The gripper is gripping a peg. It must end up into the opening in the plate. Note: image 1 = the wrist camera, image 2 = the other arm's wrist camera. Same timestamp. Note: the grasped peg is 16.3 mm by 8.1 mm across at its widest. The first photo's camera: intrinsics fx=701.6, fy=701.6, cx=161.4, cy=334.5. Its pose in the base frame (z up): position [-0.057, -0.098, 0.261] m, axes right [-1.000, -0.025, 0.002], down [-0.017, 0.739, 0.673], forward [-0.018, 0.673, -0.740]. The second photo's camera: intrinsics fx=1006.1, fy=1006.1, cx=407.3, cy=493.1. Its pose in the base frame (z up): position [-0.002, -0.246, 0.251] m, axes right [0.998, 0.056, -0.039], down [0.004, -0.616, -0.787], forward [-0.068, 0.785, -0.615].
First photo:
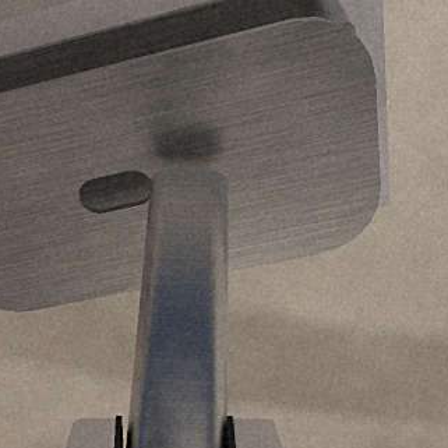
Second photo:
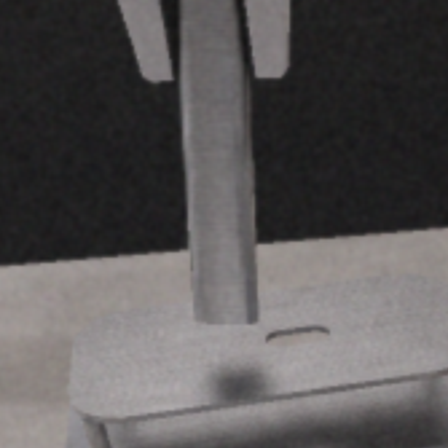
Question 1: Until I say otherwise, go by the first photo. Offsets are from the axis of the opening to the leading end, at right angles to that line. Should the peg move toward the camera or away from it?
away
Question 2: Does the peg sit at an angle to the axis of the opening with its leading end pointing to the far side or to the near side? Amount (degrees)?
13° to the near side
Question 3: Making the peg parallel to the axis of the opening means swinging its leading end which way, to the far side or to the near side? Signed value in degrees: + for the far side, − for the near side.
13
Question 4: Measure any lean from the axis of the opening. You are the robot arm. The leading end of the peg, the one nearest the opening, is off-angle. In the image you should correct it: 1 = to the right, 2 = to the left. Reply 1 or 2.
2
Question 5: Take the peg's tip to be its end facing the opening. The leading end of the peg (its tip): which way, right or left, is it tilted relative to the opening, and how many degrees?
Right, 3°
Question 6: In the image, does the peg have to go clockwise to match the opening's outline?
No.
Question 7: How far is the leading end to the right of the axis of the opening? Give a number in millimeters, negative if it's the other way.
16.0
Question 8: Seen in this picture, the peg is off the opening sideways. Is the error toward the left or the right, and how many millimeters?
Toward the right, 16.0 mm
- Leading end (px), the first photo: [189, 184]
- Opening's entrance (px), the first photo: [115, 192]
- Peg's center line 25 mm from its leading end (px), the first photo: [185, 275]
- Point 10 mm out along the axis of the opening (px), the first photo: [113, 216]
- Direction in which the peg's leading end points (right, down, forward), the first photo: [0.06, -0.82, 0.58]
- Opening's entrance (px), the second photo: [297, 336]
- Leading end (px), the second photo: [226, 320]
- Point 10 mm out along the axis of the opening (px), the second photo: [293, 301]
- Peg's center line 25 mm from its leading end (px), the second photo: [221, 219]
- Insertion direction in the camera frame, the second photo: [0.04, 0.79, 0.62]
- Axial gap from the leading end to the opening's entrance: 8.9 mm
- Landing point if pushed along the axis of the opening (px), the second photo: [231, 350]
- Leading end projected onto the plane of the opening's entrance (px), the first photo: [188, 163]
